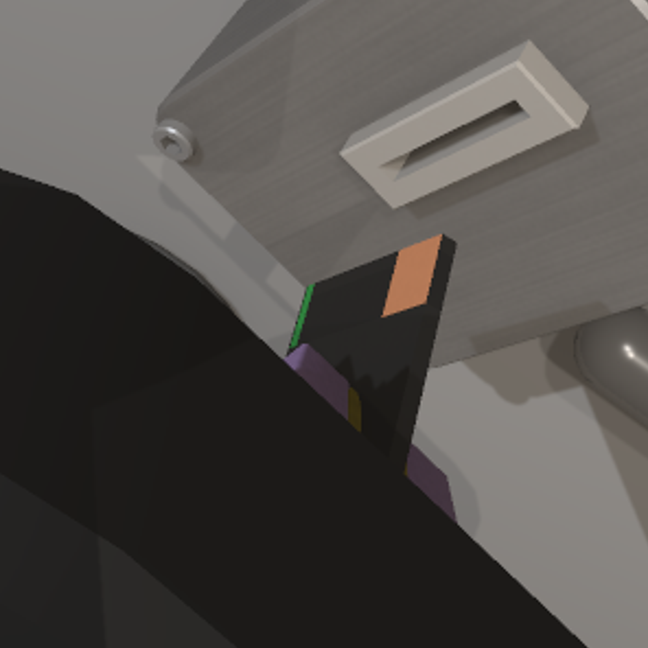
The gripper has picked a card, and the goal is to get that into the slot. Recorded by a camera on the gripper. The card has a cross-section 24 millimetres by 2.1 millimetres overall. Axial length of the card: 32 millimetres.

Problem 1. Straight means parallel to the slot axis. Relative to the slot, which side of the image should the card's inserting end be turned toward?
Right
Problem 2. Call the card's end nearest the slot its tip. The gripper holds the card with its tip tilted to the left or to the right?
The tip is tilted to the left.
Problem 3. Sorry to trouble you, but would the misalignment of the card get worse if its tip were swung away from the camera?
No
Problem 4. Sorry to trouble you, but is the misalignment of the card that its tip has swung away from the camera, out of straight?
No
